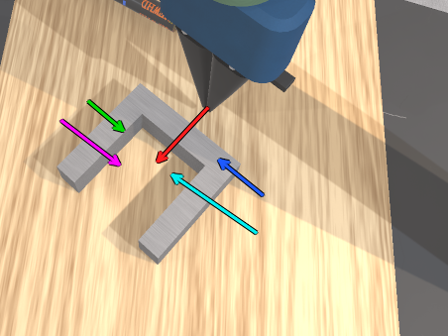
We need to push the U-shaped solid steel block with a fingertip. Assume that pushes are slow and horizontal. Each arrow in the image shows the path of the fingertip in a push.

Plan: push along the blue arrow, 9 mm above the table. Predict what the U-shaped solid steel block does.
It slides, and turns counterclockwise by about 10° (seen from above).
